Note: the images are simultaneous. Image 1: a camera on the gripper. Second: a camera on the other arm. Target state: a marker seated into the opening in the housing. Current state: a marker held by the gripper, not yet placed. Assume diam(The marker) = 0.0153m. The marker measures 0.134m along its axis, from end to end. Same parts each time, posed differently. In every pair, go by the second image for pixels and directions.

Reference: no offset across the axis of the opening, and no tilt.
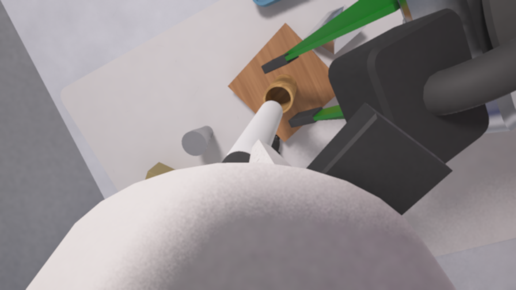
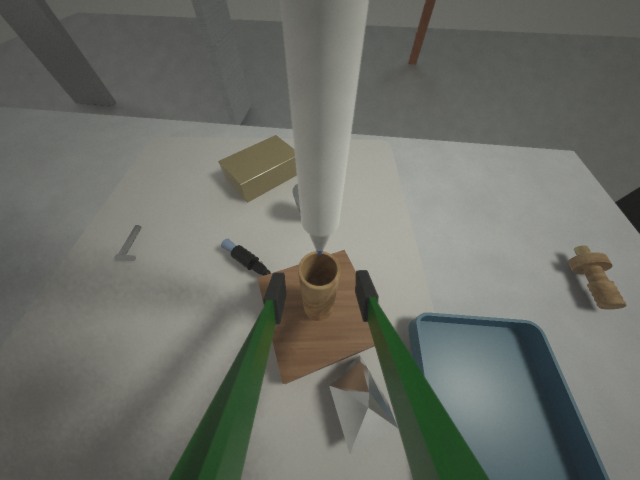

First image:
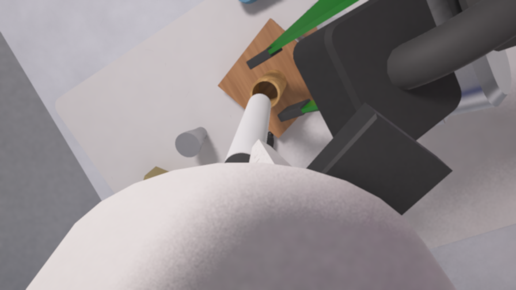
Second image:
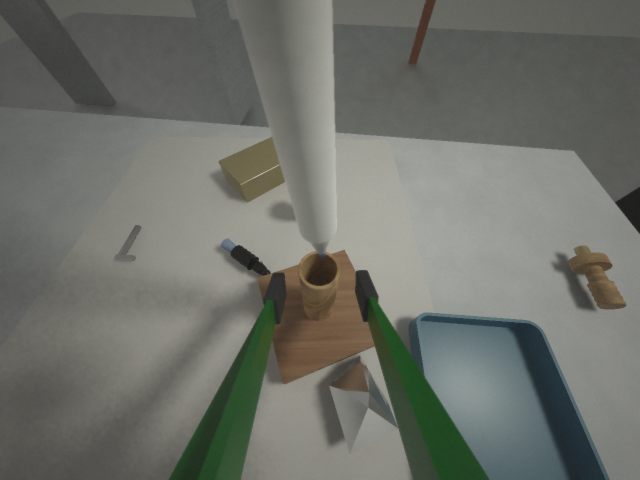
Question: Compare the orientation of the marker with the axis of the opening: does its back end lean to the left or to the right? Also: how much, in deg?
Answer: left, 5°
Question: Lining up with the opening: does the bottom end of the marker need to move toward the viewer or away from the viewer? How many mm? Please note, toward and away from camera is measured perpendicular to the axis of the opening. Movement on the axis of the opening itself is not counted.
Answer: away, 0.8 mm
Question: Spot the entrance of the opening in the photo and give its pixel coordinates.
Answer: x=319, y=268

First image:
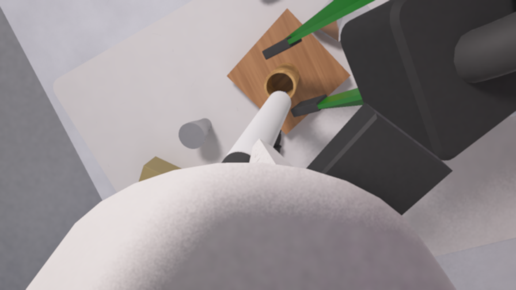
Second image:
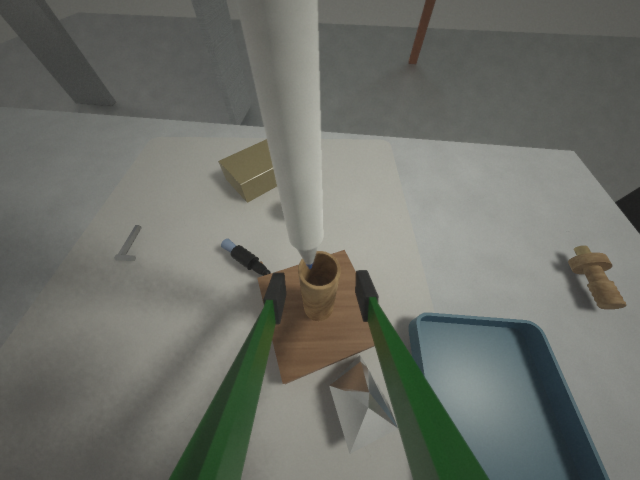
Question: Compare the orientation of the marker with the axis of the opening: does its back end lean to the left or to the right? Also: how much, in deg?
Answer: left, 2°
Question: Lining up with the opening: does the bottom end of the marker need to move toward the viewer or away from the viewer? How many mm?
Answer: away, 2.6 mm
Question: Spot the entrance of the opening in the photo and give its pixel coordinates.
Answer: x=319, y=268
